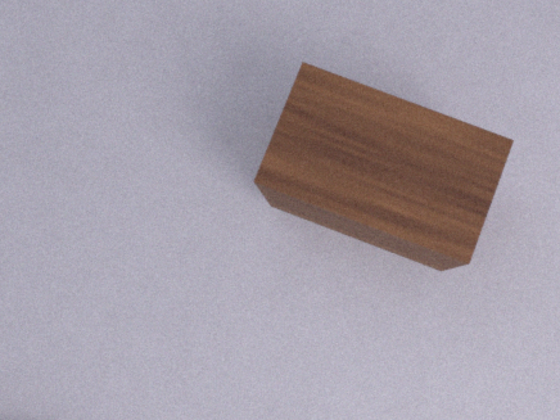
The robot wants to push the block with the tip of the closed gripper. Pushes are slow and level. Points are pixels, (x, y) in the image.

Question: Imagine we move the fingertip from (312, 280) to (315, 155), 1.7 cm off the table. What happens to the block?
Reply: It slides, and turns clockwise by about 40° (seen from above).

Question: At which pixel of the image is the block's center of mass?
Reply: (378, 177)

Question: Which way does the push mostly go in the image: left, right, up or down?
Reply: up
